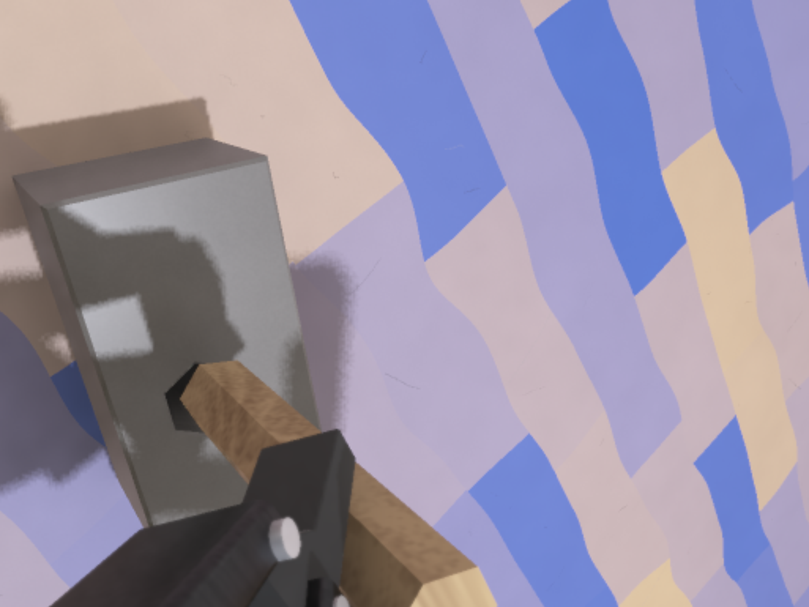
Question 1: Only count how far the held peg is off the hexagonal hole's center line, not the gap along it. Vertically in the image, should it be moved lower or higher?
Lower
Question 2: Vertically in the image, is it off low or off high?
High
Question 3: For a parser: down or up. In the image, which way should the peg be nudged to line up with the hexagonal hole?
down
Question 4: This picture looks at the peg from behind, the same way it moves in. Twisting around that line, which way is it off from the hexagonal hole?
Counterclockwise.
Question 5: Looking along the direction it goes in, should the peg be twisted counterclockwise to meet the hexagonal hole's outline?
No.
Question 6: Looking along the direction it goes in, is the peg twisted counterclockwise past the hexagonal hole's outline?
Yes.
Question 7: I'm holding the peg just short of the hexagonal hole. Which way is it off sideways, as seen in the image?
Left.
